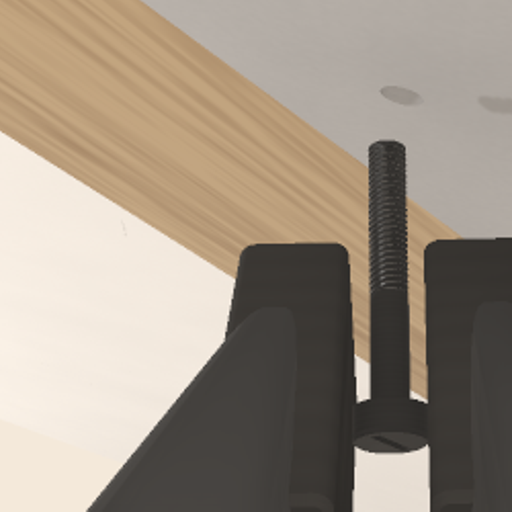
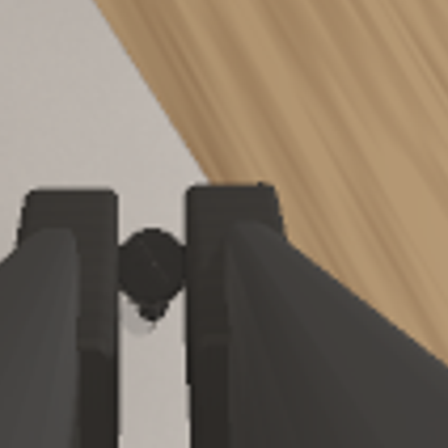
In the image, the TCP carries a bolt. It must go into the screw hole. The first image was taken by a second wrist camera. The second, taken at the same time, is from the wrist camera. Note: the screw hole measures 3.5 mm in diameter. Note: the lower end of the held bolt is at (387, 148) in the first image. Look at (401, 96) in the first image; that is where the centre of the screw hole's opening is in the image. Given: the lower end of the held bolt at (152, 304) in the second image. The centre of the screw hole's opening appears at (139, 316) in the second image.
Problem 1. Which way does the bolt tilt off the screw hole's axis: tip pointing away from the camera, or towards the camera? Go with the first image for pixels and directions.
away
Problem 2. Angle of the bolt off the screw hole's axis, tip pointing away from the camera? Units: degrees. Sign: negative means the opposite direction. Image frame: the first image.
+9
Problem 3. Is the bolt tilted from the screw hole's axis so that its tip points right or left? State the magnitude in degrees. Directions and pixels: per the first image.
14° left
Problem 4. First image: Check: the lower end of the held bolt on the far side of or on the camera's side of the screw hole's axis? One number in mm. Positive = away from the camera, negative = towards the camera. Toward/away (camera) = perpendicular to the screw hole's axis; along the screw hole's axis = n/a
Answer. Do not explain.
0
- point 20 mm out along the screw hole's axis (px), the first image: (336, 340)
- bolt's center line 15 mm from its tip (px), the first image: (389, 332)
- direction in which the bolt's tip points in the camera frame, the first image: [-0.01, -0.84, 0.54]
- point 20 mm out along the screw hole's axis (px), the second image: (199, 256)
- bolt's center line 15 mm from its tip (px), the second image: (152, 280)
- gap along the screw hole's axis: 5 mm
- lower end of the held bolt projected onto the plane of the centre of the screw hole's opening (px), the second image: (139, 317)
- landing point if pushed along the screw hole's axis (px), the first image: (401, 95)
